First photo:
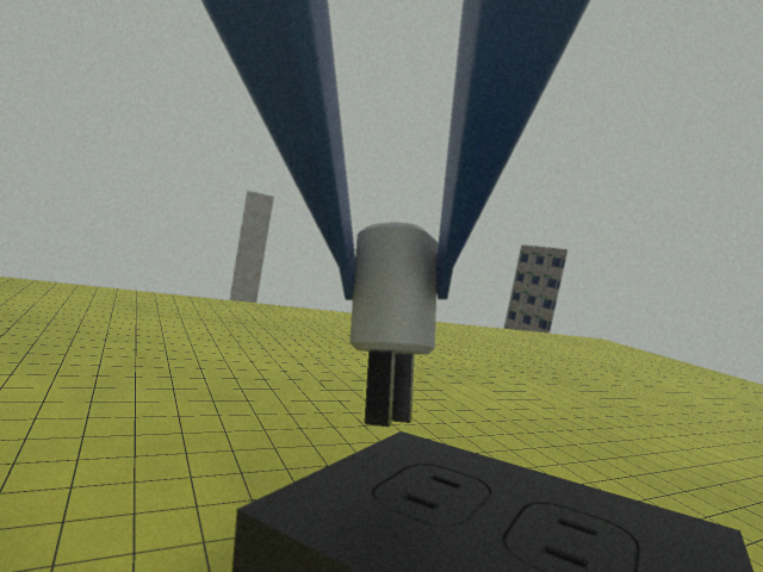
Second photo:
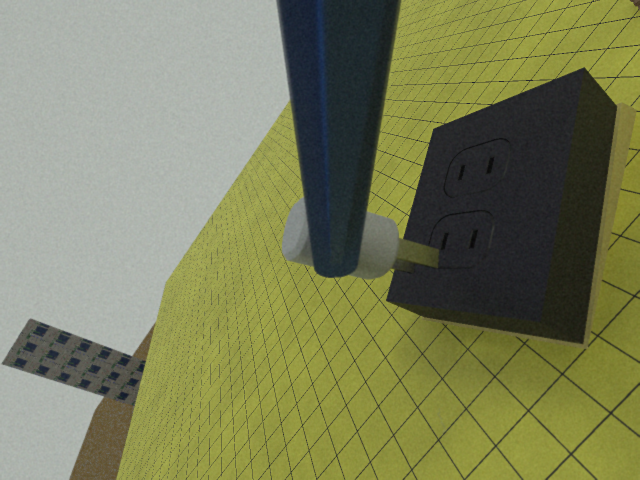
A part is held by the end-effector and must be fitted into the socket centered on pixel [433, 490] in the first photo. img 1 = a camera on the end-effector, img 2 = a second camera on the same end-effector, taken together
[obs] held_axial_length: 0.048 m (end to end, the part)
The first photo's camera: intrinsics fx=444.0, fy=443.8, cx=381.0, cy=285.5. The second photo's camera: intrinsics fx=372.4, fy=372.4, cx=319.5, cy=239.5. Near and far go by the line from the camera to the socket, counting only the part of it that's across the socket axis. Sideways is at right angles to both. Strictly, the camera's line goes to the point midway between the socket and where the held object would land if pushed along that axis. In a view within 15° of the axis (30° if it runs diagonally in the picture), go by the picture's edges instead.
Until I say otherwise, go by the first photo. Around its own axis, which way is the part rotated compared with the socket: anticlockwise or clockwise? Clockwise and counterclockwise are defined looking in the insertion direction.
anticlockwise

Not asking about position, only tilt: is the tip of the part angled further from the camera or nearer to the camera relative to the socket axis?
nearer

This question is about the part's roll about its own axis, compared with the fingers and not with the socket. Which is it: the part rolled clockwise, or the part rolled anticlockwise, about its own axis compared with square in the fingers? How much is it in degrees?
24° clockwise

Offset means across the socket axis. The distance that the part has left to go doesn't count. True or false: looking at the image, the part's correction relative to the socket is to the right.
True

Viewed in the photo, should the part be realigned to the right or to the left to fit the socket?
Right

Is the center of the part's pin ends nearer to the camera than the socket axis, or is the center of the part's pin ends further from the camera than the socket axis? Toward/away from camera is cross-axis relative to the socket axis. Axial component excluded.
further

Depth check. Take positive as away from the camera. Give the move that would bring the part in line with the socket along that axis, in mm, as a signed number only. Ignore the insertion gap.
-6.5
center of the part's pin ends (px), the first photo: [389, 423]
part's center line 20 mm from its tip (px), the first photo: [393, 341]
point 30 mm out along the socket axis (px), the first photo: [444, 359]
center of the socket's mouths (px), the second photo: [457, 239]
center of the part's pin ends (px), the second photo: [425, 262]
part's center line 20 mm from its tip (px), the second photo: [374, 248]
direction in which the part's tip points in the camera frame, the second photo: [0.91, 0.24, 0.33]
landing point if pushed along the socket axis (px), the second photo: [448, 274]
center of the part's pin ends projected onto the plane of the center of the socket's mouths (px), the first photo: [384, 472]

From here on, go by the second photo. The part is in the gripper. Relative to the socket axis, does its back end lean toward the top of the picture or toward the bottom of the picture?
down
